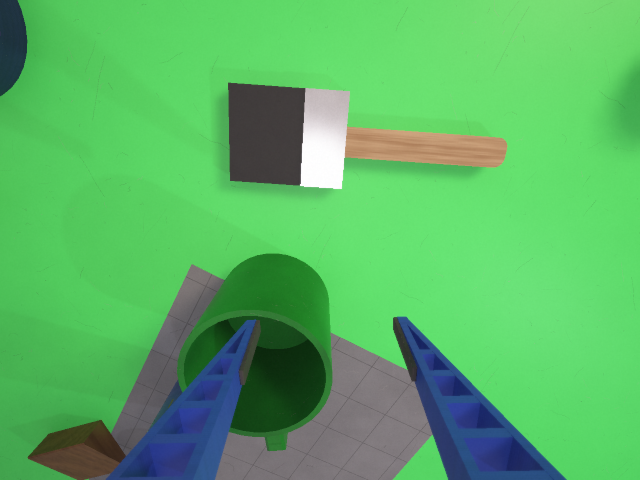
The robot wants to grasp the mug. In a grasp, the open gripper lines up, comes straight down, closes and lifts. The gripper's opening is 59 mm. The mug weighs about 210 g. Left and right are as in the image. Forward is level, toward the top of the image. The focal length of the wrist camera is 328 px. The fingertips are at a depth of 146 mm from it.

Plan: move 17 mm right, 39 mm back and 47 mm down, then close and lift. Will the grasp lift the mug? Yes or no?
Yes
